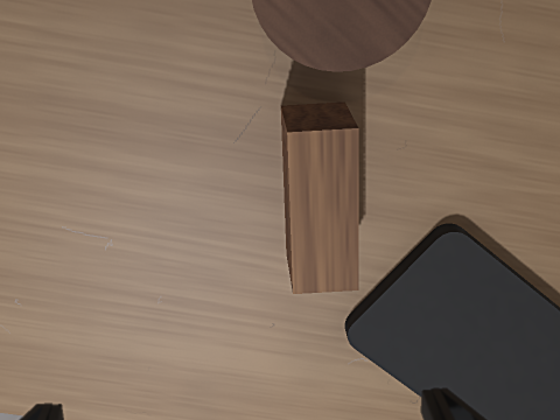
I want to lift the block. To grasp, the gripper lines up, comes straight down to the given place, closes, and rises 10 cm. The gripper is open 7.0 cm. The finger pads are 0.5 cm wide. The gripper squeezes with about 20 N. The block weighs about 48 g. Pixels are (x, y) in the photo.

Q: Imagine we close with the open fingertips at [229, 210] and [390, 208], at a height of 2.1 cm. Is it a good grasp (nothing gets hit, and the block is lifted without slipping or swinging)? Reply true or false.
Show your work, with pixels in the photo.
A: Way in: clear.
The fingers overlap it by 1.7 cm from their tips.
Width at the pads: 2.8 cm
Once gripped, the pads press on it head-on.
Weight: about 48 g
Center of mass: [319, 196], 0.5 cm horizontally from the middle of where it's gripped
The pads can hold that.
Answer: true
